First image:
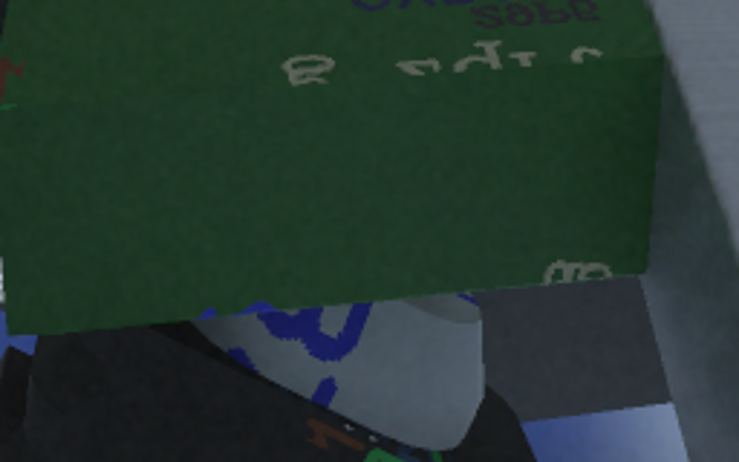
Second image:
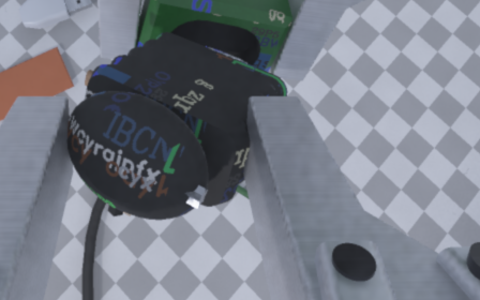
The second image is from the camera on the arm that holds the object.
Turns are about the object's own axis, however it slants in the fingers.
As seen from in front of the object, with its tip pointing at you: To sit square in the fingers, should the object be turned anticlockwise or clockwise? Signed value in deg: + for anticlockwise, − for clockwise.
-14
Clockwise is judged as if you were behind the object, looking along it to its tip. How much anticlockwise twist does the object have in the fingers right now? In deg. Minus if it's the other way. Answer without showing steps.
-14
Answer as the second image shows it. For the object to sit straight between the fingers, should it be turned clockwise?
no
